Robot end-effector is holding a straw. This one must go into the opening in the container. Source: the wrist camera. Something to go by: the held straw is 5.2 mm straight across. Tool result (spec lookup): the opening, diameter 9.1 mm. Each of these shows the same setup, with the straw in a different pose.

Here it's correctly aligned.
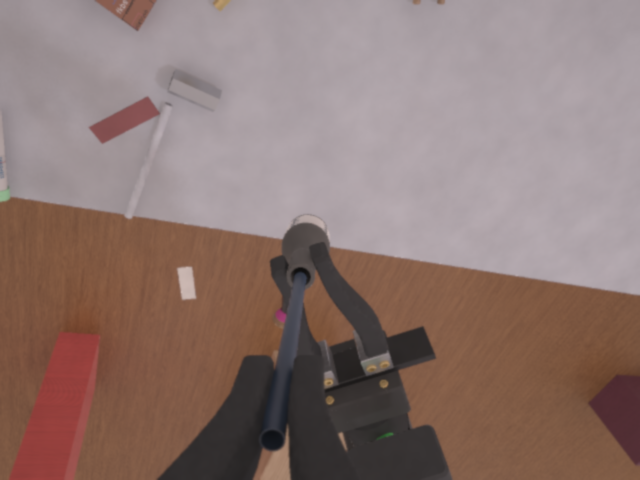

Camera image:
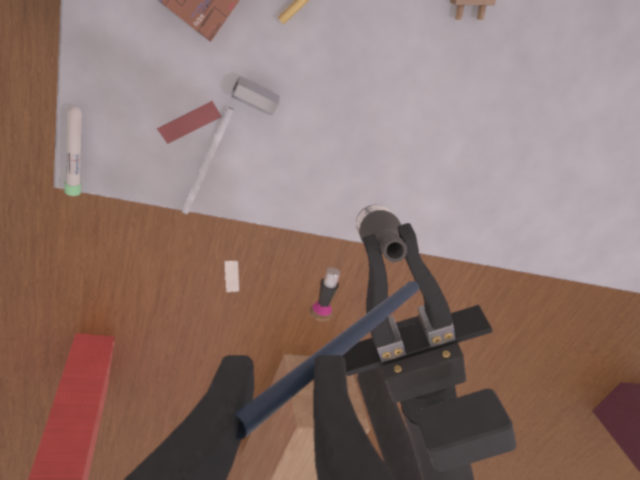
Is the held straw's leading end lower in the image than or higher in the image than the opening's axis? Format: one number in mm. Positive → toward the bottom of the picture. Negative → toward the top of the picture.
5
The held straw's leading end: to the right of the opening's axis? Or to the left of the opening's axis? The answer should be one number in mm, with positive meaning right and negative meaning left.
0
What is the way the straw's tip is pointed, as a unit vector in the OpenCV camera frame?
[0.50, -0.17, 0.85]

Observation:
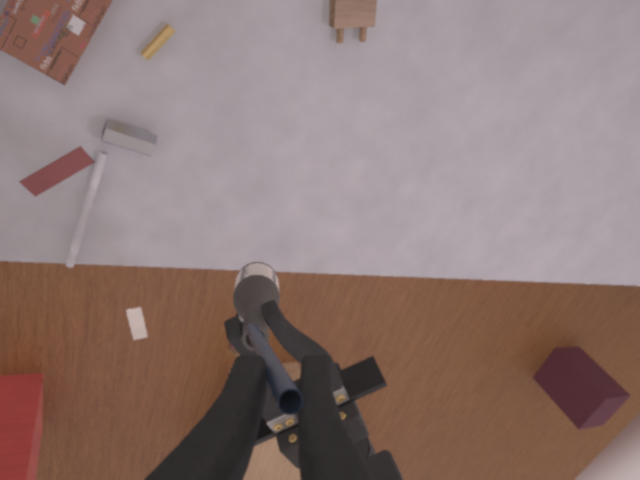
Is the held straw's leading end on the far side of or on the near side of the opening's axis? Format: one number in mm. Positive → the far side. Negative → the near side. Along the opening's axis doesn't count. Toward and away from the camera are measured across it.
-10
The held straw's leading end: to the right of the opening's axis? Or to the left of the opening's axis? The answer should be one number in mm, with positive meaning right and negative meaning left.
-2
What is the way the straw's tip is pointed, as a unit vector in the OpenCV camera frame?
[-0.21, 0.06, 0.97]

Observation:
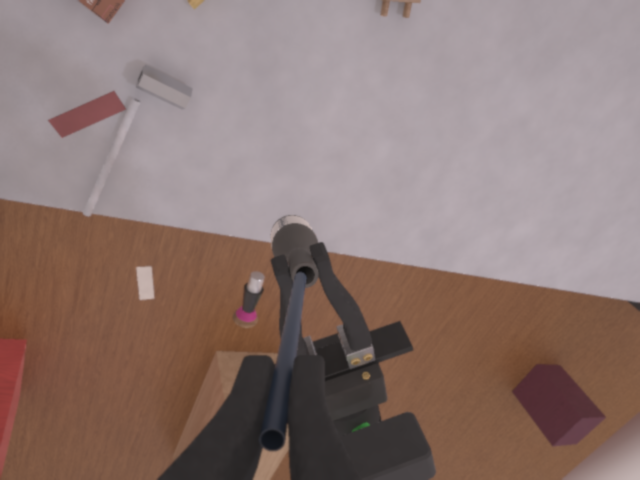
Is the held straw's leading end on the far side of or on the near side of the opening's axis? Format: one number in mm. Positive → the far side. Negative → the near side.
-3
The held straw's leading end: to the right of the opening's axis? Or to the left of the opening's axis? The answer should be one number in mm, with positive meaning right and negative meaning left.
-2
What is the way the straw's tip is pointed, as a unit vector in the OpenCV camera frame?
[0.01, -0.20, 0.98]

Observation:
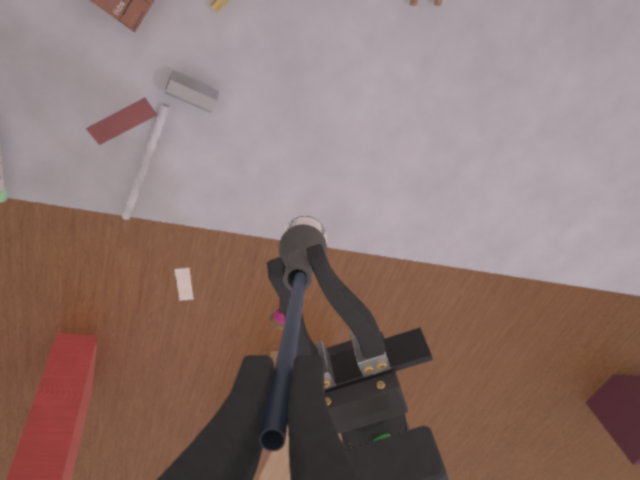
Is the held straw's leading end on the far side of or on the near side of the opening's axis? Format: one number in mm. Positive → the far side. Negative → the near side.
-1
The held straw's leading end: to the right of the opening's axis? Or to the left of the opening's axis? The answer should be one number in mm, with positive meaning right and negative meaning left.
1
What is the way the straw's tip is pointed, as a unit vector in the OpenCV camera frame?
[0.01, -0.20, 0.98]

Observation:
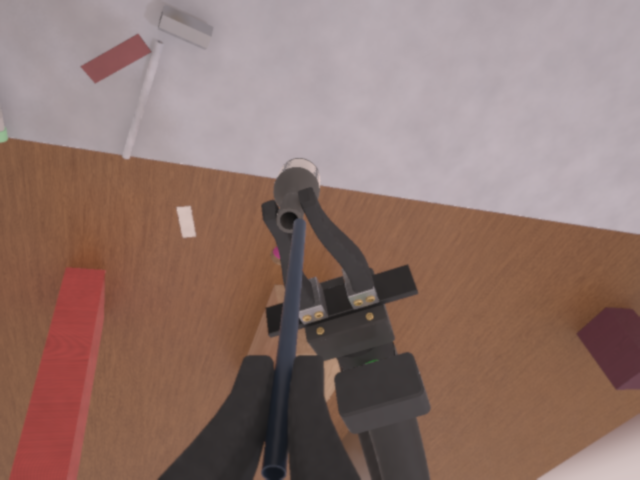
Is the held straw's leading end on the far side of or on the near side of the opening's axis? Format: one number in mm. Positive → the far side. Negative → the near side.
-8
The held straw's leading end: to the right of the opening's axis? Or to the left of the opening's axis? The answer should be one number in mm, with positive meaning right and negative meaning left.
5
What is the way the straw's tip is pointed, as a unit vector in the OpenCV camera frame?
[0.01, -0.49, 0.87]

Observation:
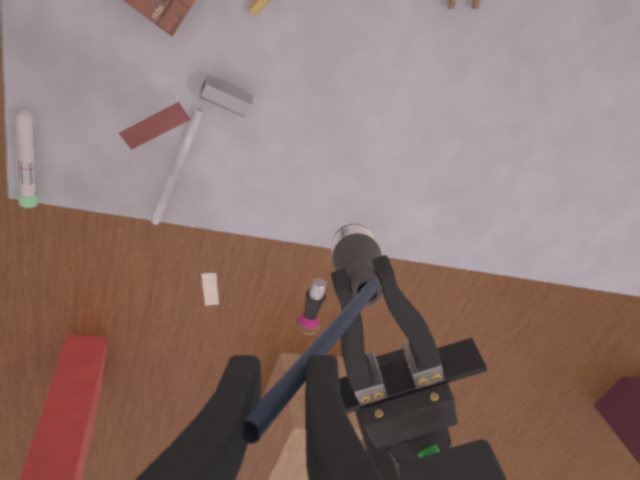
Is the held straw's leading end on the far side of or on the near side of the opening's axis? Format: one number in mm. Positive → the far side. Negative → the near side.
-2
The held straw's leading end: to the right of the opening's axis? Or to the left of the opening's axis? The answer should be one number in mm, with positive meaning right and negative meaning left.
3
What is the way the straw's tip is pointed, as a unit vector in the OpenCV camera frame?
[0.33, -0.17, 0.93]

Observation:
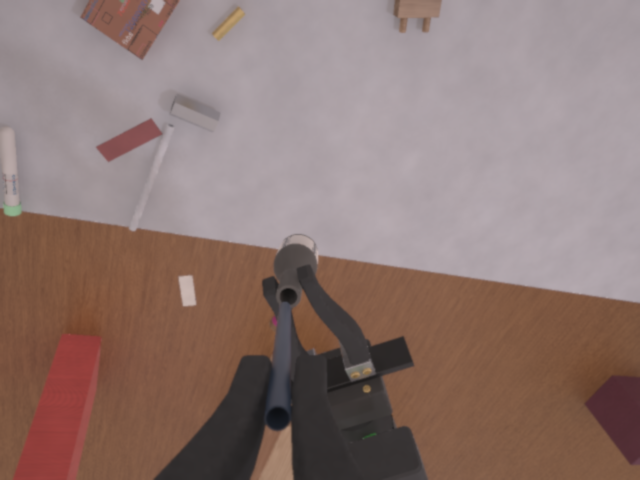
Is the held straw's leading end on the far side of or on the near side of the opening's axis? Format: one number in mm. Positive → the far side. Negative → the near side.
-4
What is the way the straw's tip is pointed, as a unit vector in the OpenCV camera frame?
[-0.06, -0.05, 1.00]
